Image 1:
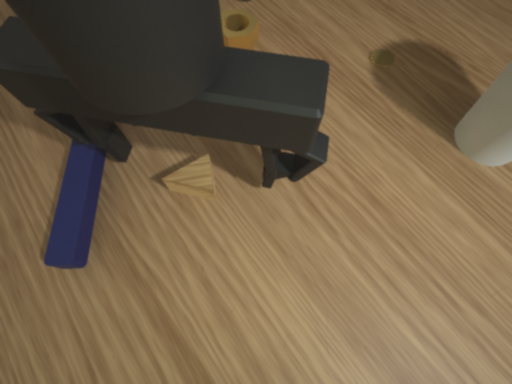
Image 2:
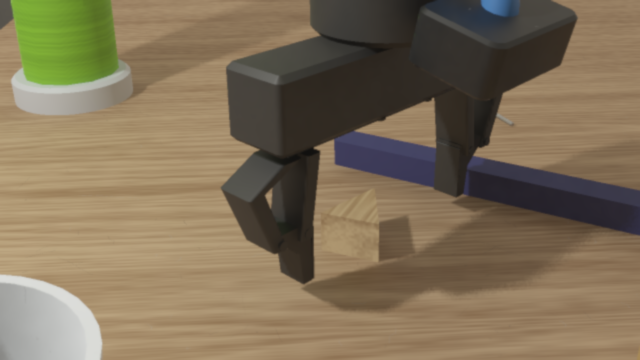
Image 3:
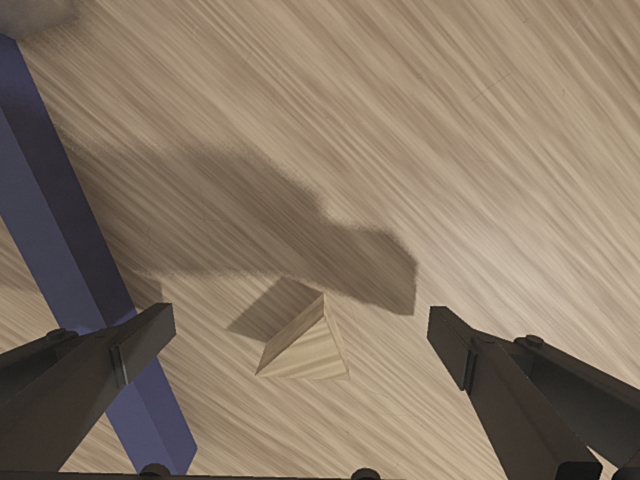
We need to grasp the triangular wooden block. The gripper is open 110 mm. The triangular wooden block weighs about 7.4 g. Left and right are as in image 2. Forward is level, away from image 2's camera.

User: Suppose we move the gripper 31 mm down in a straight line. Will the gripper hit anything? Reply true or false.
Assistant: true
